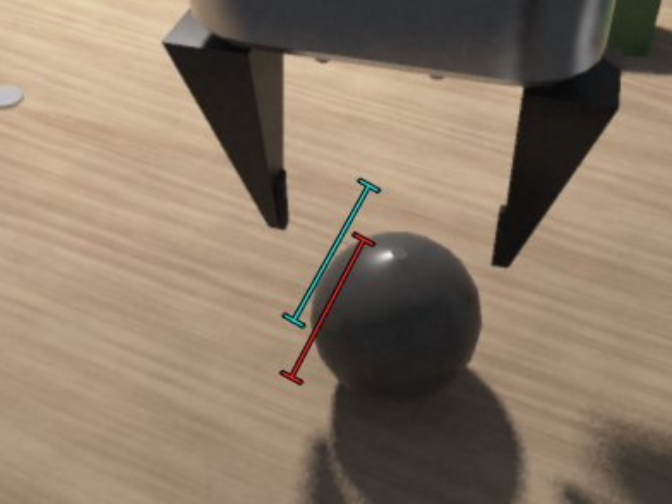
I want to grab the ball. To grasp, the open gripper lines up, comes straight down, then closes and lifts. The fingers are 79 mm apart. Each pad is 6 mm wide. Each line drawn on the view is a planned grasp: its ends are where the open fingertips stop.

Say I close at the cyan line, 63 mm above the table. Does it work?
No.
